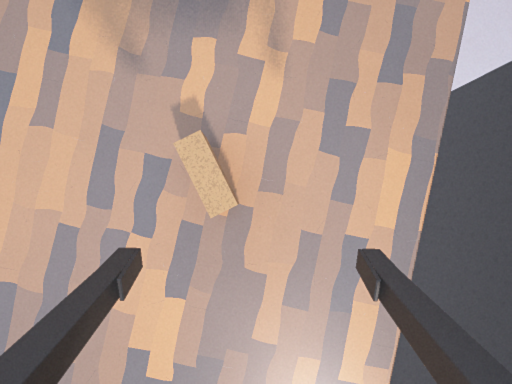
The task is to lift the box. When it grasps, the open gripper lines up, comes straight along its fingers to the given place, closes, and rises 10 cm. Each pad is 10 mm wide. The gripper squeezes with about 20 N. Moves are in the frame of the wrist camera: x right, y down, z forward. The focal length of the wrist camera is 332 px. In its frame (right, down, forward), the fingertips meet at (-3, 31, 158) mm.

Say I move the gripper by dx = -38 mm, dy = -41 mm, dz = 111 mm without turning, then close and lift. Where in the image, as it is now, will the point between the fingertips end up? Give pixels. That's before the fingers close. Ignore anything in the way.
(206, 179)

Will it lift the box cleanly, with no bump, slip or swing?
Yes.

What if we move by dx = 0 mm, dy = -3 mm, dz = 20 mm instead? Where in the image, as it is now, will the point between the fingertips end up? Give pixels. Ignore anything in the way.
(250, 245)

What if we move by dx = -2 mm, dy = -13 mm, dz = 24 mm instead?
(247, 226)

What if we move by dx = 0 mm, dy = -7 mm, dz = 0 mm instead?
(249, 243)

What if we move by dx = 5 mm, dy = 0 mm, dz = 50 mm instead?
(259, 242)
